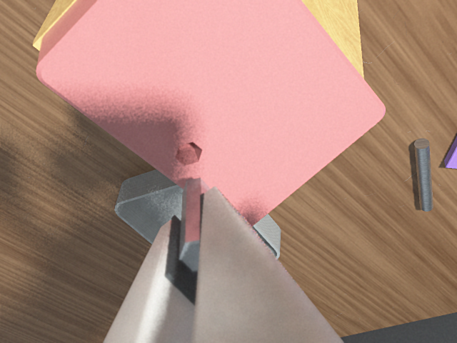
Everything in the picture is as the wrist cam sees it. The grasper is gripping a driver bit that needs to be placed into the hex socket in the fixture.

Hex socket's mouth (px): [188, 153]
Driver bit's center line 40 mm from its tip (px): [197, 245]
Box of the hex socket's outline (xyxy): [175, 142, 202, 165]
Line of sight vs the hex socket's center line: 33°
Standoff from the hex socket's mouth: 0.014 m
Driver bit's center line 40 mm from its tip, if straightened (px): [225, 286]
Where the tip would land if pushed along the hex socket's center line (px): [188, 164]
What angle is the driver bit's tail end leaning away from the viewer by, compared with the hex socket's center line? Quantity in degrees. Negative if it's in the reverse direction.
-19
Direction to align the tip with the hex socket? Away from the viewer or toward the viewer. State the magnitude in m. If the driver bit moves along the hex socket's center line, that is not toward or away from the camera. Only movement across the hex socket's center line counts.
Toward, 0.004 m
